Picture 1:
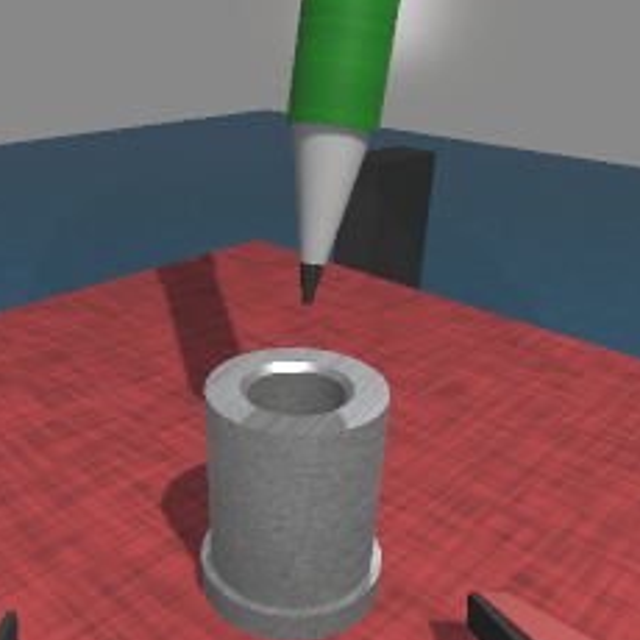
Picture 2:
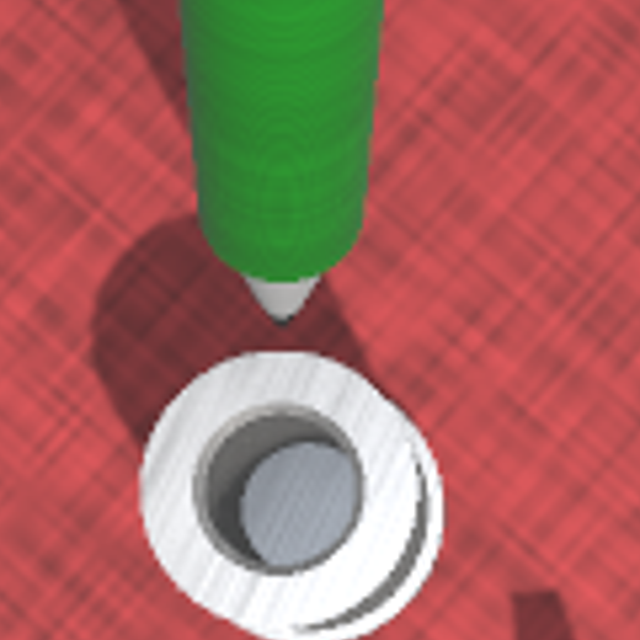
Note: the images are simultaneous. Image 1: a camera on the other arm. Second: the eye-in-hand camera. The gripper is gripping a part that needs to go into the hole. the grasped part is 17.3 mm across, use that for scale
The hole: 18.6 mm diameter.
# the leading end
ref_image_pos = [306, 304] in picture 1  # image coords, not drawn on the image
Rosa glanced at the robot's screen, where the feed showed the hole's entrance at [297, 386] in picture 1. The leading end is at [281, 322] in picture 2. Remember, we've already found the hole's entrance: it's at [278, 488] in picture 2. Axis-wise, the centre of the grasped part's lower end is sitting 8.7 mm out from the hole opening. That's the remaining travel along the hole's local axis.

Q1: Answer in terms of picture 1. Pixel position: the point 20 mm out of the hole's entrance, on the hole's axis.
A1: [300, 283]
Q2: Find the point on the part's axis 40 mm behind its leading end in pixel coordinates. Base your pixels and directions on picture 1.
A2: [337, 87]
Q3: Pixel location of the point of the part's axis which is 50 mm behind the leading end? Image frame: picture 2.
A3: [281, 130]
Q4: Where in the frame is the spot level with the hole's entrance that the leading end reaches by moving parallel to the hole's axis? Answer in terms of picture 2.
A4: [289, 333]
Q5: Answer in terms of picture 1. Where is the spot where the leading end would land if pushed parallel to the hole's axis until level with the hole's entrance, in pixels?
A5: [304, 343]
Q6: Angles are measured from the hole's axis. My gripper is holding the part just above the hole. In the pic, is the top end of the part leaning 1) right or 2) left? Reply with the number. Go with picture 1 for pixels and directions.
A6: 1
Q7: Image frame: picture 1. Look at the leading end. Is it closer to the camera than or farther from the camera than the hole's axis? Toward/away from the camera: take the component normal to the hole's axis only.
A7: Farther
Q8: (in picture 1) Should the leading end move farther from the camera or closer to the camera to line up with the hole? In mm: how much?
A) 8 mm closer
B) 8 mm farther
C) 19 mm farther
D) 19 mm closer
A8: D
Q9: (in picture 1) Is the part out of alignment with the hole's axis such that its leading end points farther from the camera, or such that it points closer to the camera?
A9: Closer
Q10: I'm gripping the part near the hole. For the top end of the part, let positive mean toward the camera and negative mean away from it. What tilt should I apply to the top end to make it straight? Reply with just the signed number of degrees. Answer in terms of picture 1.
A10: 13
